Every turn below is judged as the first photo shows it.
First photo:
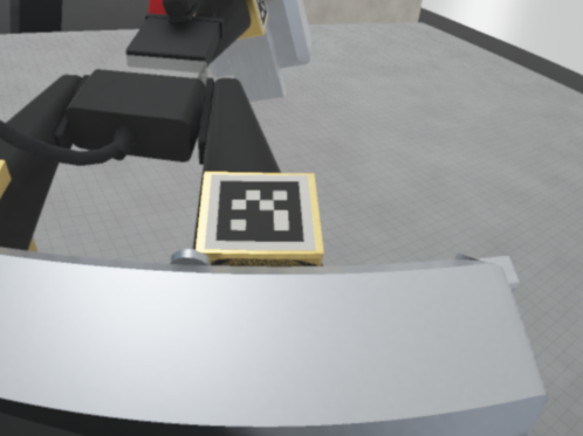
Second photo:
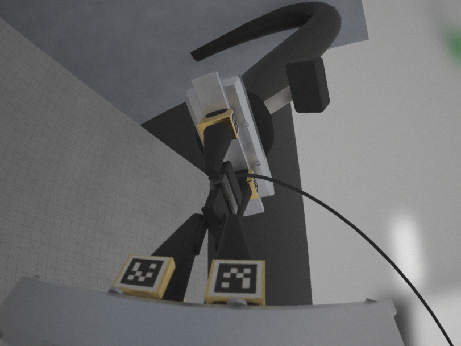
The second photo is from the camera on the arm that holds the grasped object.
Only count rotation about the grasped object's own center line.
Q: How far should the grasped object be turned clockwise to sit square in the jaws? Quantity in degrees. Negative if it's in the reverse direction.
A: -15.1
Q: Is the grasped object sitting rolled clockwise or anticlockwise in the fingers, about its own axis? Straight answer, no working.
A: Clockwise
